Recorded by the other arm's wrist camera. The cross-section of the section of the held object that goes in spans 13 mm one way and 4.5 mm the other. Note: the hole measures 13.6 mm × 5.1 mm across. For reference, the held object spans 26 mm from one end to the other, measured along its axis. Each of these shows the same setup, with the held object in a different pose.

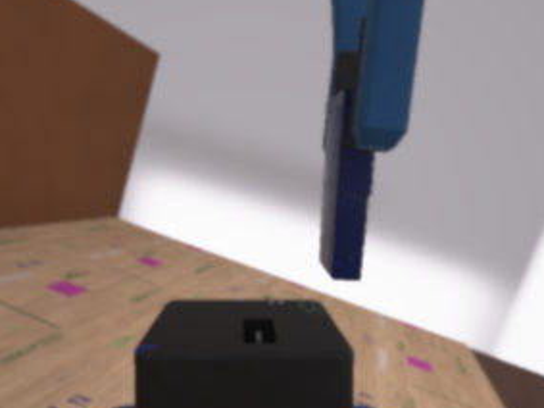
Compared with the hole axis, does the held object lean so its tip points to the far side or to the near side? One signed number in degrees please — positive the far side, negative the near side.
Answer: 3

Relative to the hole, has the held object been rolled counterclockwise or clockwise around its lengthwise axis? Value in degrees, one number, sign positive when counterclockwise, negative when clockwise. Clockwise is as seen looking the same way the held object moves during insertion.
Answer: 0
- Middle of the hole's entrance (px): (258, 329)

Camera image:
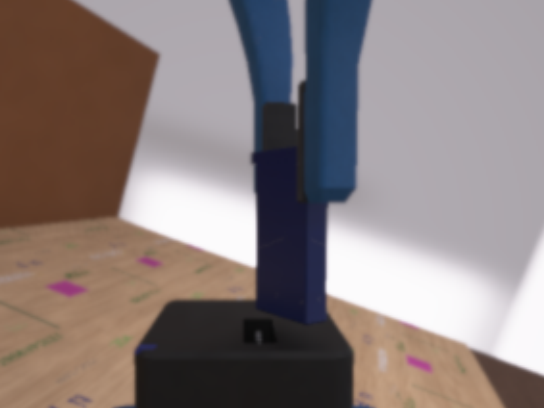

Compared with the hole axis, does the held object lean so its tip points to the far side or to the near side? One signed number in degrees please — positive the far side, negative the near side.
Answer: -2

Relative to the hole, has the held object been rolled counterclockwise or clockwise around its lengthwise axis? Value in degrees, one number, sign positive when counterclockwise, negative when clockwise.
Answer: 35
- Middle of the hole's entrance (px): (258, 329)

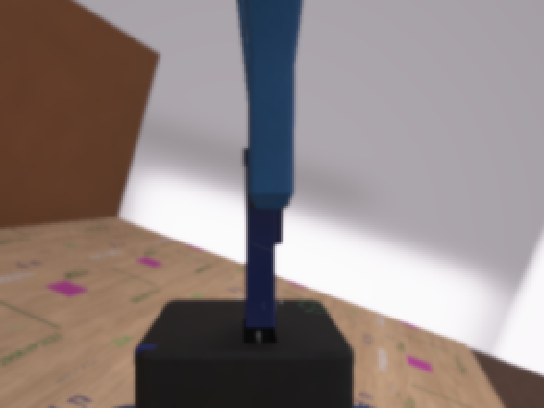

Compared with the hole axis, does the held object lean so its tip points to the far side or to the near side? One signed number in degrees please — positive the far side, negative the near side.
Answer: 0

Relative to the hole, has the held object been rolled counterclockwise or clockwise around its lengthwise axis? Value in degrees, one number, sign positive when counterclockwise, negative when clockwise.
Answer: 0
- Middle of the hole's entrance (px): (258, 329)

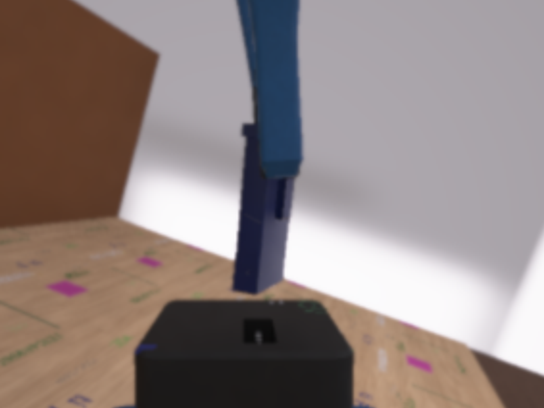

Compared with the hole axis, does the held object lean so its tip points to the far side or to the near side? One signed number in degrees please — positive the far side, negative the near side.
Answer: 3

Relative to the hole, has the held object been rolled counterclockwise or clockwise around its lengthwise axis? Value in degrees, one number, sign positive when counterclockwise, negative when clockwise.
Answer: -24
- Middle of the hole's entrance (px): (258, 329)

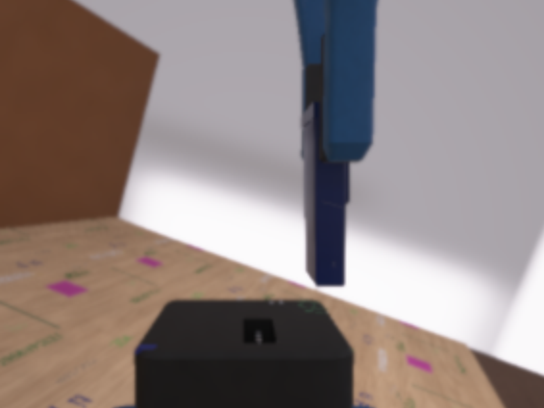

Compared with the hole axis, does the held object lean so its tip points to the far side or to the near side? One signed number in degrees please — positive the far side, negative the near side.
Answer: 0

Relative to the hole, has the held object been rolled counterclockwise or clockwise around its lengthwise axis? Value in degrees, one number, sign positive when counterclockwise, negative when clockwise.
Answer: 0
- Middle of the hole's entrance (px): (258, 329)

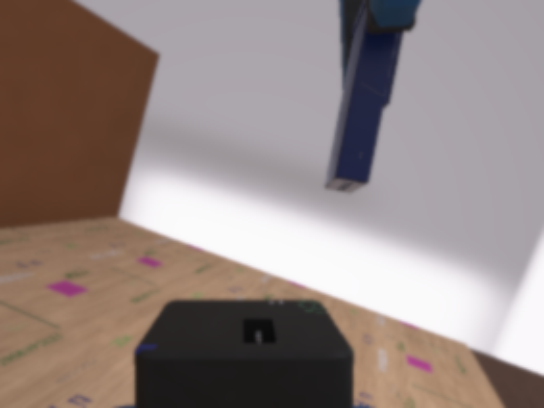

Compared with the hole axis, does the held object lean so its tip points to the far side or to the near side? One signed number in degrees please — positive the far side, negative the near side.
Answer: -7

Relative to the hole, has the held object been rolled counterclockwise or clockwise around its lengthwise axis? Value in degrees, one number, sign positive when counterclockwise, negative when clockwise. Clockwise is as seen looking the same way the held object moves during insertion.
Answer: -3
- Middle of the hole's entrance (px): (258, 329)

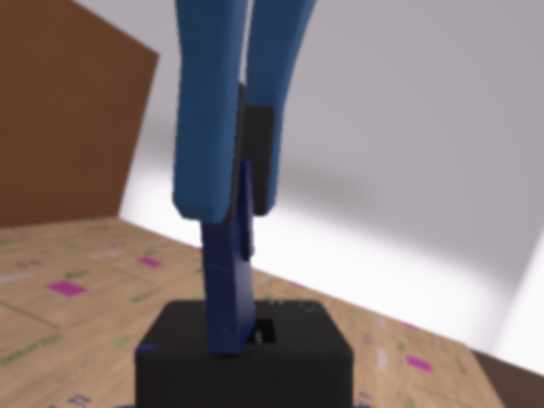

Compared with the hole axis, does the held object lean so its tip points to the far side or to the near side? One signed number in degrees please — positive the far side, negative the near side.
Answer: 2

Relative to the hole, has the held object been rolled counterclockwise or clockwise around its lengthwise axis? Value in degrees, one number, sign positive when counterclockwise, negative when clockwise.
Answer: -11
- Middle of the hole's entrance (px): (258, 329)

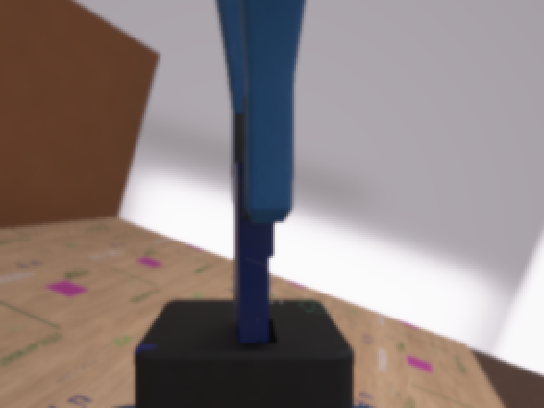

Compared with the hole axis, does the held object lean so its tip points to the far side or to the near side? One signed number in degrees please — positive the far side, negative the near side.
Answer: 1

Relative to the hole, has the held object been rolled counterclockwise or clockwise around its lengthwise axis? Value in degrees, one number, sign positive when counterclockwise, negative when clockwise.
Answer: 6
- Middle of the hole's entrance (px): (258, 329)
